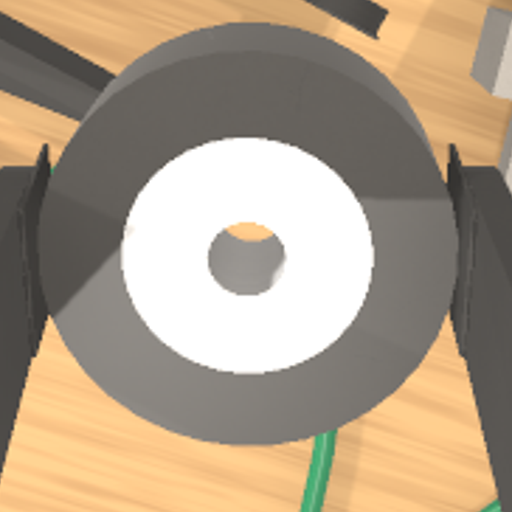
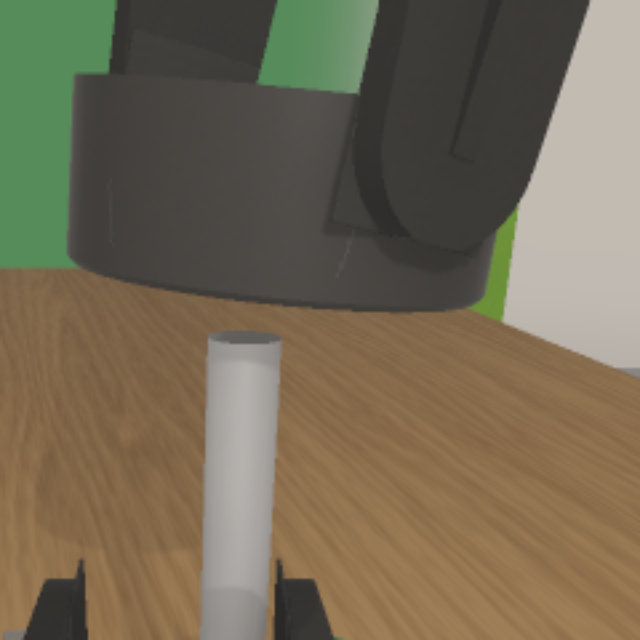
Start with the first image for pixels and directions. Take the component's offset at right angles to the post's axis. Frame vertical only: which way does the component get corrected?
Toward the top
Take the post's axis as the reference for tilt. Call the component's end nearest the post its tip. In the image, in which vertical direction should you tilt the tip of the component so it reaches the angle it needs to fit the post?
Down
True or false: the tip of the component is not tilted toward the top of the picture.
False
